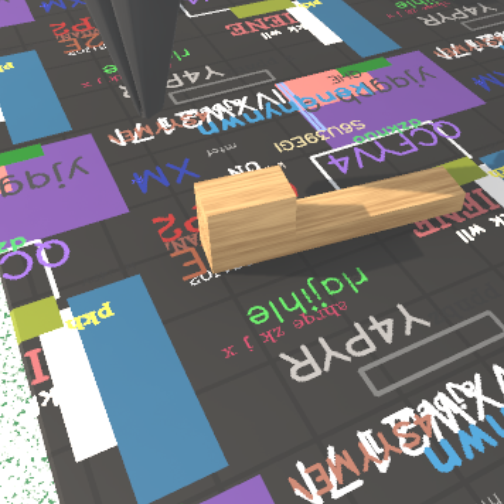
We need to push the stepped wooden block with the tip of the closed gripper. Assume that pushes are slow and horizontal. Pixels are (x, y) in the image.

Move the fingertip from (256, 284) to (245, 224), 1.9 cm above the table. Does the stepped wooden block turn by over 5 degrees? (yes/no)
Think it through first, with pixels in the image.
In the image, it goes mostly up.
The center of mass is at (302, 213). Projected to the push's height, it's at (303, 209).
The push's line passes left of the center of mass.
Pushing up, left of the center of mass, turns it clockwise.
Answer: yes
